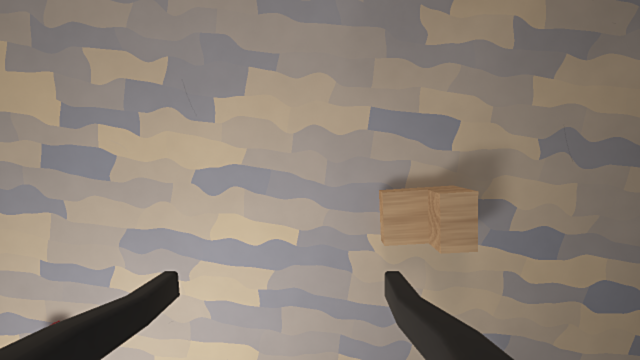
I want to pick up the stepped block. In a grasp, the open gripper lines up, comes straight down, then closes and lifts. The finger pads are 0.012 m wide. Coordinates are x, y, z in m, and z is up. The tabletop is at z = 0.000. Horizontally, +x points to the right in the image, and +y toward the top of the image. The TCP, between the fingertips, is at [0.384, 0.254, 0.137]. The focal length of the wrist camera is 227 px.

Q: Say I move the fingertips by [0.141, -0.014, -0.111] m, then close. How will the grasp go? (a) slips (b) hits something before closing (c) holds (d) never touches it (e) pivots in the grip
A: c

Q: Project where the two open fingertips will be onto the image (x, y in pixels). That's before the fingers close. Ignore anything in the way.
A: [407, 233] and [508, 233]

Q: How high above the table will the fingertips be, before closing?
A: 0.026 m

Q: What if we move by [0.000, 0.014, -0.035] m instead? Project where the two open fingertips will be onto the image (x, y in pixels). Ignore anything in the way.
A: [215, 228] and [369, 227]

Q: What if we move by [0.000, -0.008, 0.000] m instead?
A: [180, 301] and [383, 301]

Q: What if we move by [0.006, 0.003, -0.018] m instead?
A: [212, 260] and [387, 259]

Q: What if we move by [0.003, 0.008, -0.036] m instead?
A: [221, 238] and [373, 237]
